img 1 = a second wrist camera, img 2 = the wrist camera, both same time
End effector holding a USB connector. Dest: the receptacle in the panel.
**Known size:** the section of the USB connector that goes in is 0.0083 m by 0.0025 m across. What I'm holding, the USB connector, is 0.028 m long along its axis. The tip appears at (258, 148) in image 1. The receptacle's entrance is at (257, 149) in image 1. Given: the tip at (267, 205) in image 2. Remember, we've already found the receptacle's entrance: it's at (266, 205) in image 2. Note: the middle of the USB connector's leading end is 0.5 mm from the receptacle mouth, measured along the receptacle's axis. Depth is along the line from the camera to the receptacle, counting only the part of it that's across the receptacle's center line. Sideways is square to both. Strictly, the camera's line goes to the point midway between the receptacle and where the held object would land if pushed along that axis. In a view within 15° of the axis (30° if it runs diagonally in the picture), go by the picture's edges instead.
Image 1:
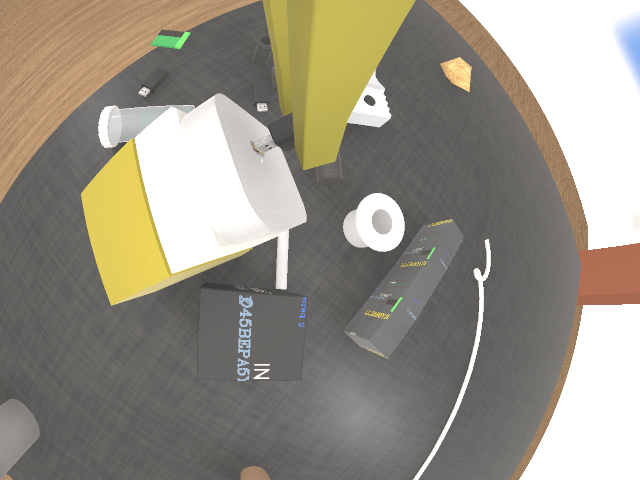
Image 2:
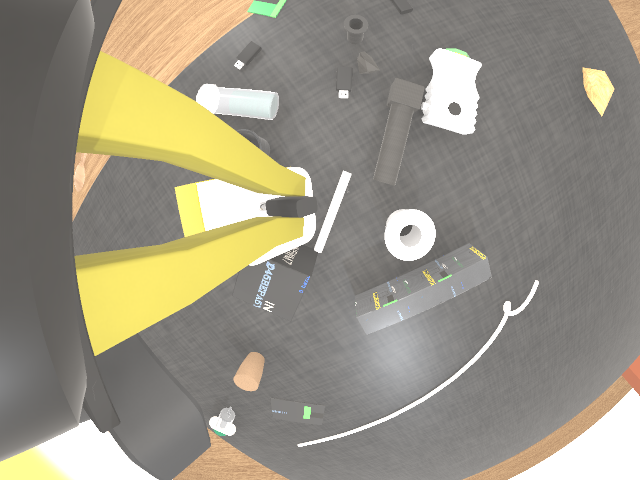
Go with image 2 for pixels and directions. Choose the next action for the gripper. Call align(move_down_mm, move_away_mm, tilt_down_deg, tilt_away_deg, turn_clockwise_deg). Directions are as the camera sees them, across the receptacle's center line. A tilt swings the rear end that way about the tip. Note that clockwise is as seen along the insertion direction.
align(0.0, 0.1, 0, 0, 0)
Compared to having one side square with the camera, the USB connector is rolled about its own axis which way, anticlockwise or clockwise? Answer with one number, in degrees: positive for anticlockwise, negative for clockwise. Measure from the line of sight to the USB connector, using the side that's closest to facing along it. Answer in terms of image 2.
13
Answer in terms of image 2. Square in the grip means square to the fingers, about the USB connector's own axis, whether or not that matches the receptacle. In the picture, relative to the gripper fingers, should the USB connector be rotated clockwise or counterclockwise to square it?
It should be rotated clockwise.
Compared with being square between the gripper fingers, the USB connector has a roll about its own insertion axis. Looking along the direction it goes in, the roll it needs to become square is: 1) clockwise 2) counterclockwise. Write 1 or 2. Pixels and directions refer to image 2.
1
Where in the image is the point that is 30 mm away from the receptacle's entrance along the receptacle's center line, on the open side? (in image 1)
(340, 110)
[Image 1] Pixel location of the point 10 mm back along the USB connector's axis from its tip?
(285, 134)
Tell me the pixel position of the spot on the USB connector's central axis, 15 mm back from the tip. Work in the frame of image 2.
(286, 206)
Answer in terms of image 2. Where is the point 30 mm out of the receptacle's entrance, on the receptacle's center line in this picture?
(309, 206)
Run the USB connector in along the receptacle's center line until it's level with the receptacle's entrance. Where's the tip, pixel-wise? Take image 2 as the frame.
(266, 205)
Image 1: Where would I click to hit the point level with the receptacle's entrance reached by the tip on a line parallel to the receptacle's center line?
(257, 149)
